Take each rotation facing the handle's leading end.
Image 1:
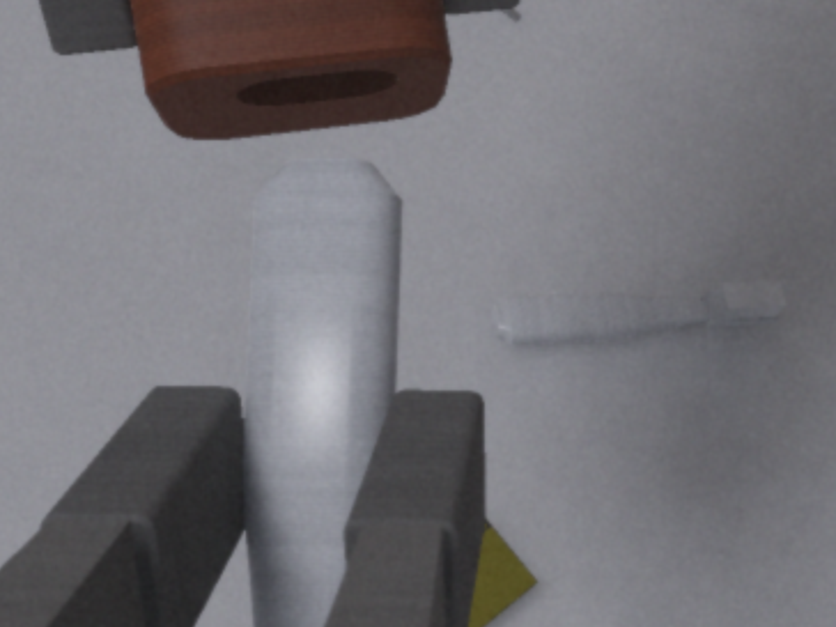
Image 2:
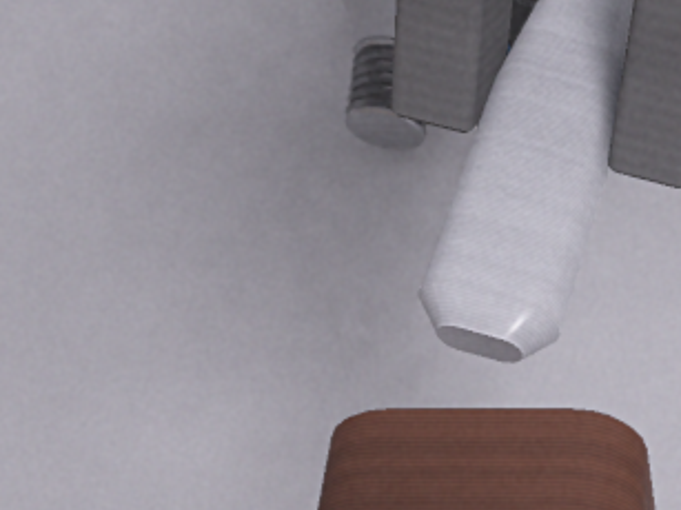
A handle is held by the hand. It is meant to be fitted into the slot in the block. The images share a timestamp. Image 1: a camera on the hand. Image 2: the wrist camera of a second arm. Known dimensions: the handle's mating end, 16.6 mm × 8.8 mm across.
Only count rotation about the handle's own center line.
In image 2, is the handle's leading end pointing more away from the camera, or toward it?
Toward
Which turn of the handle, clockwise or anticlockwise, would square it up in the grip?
Anticlockwise
